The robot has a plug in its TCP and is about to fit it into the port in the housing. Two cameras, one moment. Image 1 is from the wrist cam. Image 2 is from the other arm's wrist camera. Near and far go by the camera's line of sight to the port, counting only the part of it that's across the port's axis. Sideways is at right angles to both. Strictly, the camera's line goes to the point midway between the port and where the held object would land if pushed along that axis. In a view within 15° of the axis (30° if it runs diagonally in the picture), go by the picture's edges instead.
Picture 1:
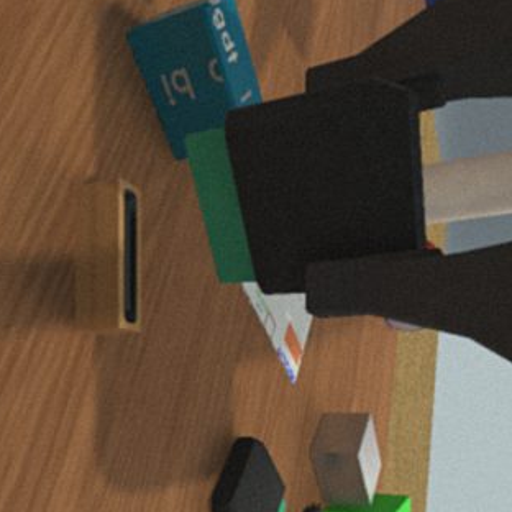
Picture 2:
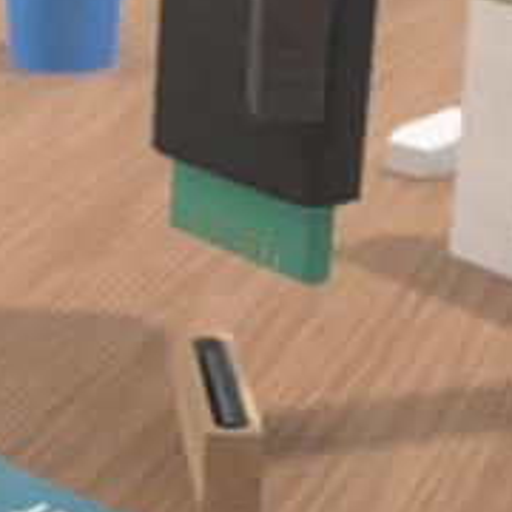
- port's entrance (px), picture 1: [130, 256]
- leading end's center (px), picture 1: [207, 213]
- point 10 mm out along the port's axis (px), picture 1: [167, 251]
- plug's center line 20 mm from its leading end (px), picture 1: [297, 201]
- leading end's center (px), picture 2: [245, 251]
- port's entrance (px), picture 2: [219, 380]
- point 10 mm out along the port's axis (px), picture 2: [222, 312]
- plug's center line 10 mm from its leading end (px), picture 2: [250, 176]
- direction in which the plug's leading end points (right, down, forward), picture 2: [-0.03, 0.96, 0.28]
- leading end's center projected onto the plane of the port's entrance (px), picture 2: [238, 399]
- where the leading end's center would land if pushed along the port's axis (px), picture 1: [124, 227]
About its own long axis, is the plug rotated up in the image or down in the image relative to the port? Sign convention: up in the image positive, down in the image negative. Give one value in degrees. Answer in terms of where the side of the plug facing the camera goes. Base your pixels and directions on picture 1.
-31
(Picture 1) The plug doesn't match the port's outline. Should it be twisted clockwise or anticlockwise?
clockwise
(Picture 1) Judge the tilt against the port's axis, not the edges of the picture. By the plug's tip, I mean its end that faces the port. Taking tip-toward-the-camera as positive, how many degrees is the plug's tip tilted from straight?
-3 degrees
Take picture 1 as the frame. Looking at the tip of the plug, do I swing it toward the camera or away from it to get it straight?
Toward
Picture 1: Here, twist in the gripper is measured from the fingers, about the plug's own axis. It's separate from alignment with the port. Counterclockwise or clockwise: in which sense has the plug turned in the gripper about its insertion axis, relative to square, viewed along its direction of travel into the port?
Counterclockwise
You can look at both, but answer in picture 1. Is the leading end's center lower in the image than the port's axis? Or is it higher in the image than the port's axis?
higher
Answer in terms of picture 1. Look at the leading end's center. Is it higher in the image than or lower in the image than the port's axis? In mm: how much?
6.2 mm higher
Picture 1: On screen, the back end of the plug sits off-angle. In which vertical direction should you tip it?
Up
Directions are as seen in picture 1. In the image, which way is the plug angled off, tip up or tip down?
Tip up
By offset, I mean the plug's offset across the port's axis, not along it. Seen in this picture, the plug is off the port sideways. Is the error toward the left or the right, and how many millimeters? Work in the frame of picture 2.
Toward the right, 2.7 mm
